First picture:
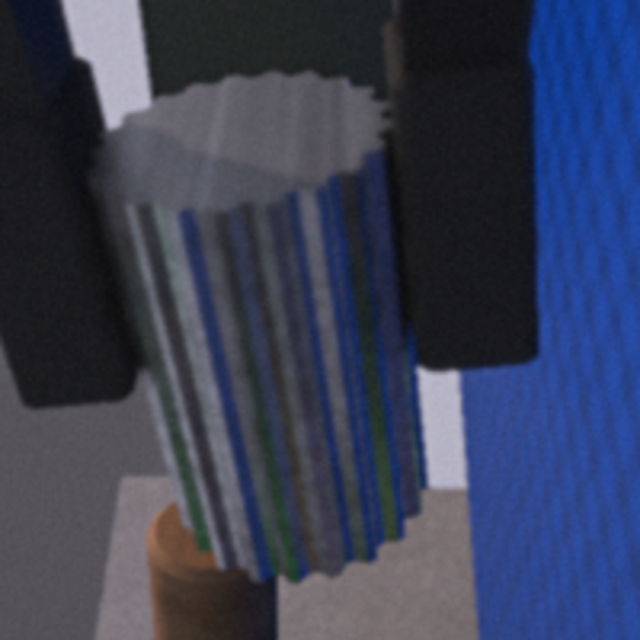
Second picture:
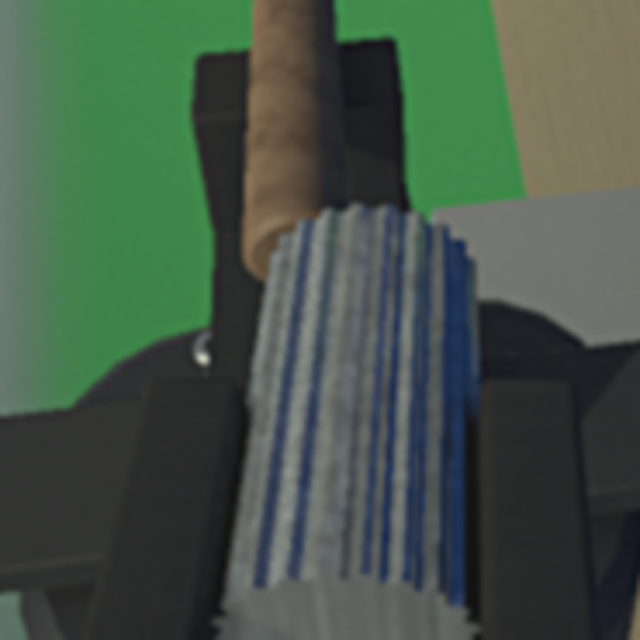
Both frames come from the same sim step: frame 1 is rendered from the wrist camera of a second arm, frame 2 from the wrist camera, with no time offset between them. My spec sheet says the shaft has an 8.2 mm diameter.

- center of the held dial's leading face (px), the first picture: (303, 484)
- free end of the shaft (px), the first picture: (211, 527)
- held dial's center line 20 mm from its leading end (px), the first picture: (251, 202)
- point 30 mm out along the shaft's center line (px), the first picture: (190, 58)
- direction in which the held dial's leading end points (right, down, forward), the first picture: [0.14, 0.84, 0.52]
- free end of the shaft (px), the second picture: (297, 256)
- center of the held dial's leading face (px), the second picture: (374, 272)
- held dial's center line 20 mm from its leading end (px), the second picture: (352, 563)
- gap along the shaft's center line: 2.9 mm
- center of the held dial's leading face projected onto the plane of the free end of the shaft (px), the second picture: (371, 241)
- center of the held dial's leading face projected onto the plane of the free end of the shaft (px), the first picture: (302, 521)
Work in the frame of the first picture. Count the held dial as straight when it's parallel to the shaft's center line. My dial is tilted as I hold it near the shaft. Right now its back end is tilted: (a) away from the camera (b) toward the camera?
b
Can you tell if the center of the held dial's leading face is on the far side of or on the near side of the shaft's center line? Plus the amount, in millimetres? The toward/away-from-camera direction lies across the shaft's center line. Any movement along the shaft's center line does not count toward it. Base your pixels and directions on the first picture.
far side, 0.3 mm
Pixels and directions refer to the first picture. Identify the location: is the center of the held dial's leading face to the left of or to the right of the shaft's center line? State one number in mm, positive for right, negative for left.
5.7
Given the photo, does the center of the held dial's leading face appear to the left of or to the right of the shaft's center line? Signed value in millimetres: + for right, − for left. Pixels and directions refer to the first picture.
5.7
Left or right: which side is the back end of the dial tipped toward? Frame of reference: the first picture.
Left
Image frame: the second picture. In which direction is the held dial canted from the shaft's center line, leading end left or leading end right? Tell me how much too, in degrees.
right, 8°
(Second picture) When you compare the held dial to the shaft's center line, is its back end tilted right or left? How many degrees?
left, 8°
